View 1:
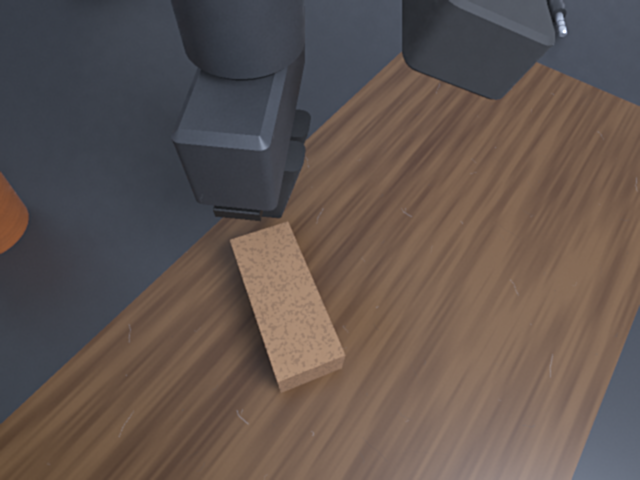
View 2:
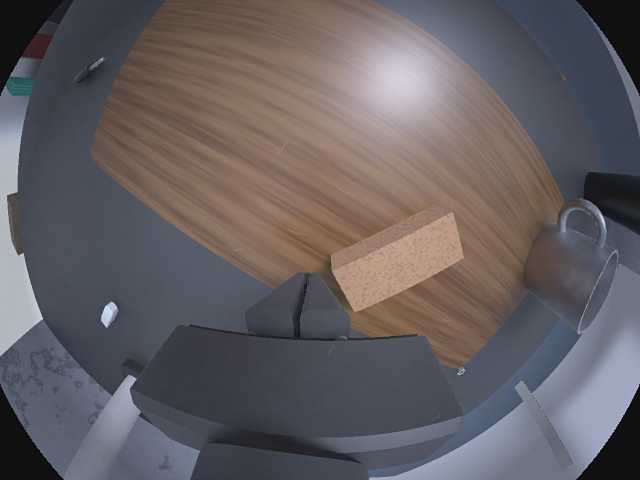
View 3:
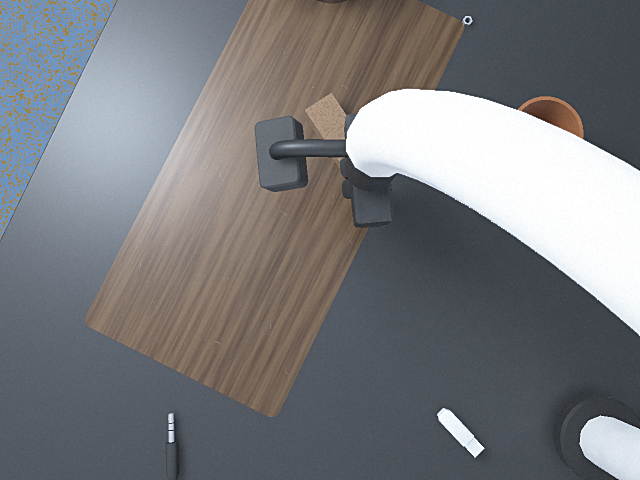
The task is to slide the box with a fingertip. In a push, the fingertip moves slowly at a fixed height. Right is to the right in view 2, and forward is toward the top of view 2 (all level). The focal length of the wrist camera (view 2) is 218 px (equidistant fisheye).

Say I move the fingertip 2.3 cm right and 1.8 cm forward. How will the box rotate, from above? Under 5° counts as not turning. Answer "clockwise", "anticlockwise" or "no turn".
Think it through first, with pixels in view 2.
The push goes from (308, 283) to (344, 259).
In view 2, it goes mostly right.
The center of mass is at (398, 257).
The push's line passes above the center of mass.
Pushing right, above the center of mass, turns it clockwise.
Answer: clockwise

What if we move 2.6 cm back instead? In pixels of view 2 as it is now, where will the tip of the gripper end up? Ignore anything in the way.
(309, 314)

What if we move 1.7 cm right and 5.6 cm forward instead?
(336, 197)

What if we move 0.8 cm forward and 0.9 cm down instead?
(309, 267)
